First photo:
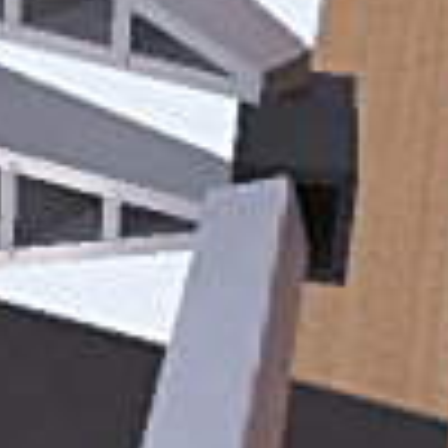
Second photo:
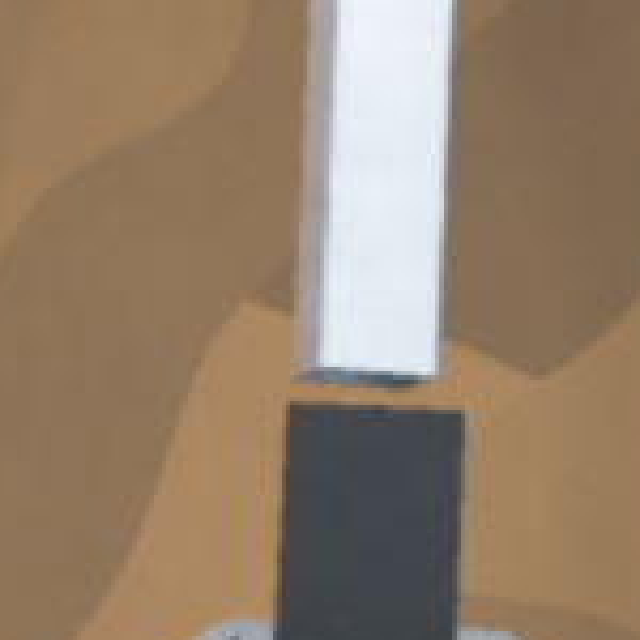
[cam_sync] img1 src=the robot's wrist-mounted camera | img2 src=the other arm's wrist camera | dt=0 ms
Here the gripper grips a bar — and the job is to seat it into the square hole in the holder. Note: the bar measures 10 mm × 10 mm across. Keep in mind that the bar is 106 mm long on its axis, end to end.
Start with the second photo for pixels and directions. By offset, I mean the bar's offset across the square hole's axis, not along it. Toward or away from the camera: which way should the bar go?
Away from the camera
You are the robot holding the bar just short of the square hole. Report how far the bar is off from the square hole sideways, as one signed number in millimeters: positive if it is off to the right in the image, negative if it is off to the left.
-1.3 mm
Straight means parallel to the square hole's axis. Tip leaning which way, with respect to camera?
Away from the camera.
